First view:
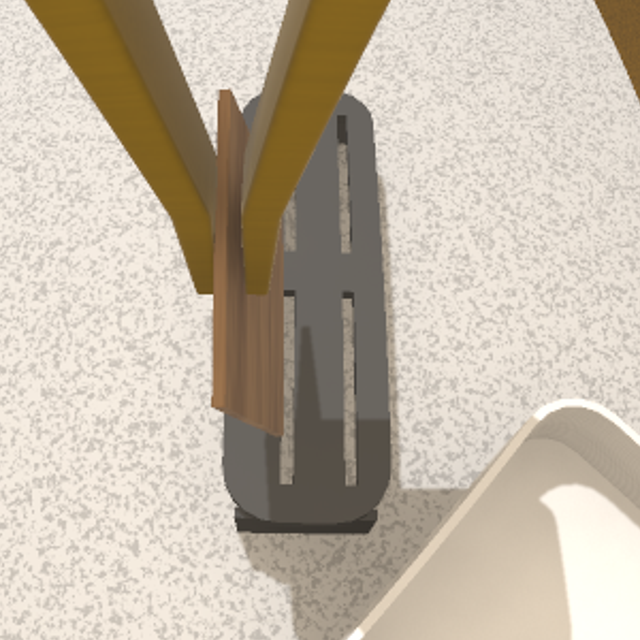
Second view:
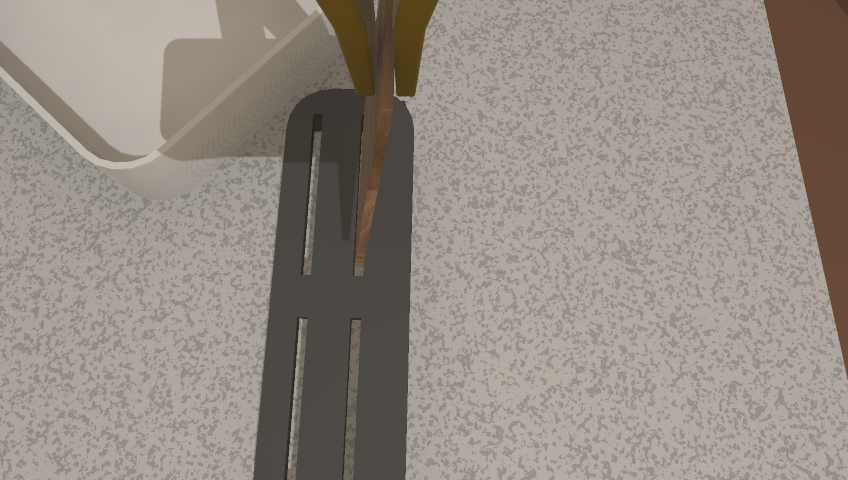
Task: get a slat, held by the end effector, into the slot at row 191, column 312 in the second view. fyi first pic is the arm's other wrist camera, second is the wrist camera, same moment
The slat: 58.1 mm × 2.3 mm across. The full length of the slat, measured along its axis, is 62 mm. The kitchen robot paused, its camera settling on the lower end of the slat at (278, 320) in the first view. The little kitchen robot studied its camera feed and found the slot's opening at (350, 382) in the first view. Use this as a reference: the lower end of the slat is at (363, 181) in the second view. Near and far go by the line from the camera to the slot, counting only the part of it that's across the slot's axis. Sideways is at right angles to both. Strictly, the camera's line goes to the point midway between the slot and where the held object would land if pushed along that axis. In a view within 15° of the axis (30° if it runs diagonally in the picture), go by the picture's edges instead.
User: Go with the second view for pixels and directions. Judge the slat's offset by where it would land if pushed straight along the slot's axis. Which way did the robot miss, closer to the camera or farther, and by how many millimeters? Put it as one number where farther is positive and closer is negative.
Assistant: -13 mm
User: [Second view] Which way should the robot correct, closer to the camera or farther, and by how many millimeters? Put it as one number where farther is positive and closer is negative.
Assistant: +13 mm
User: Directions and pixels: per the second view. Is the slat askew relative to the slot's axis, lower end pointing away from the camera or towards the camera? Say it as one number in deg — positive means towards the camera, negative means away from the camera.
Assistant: 10
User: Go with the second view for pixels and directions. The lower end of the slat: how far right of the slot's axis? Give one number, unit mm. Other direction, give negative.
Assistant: 17
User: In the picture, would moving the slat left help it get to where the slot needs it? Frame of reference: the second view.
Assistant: Yes
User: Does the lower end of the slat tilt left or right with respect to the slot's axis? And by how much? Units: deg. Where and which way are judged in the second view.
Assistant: Left, 14 degrees
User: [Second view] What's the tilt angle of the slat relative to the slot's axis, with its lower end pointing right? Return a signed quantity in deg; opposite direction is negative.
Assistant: -14
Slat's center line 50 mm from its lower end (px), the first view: (236, 257)
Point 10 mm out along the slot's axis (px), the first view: (354, 368)
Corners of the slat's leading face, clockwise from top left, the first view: (274, 213), (283, 213), (283, 434), (274, 434)
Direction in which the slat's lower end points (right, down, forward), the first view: [0.16, 0.03, 0.99]
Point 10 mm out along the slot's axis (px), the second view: (306, 180)
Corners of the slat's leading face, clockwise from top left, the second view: (364, 109), (371, 110), (362, 266), (354, 265)
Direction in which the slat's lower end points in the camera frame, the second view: [-0.18, 0.50, 0.85]
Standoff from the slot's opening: 25 mm
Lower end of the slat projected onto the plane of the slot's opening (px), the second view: (370, 208)
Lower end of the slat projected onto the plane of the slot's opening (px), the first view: (277, 361)
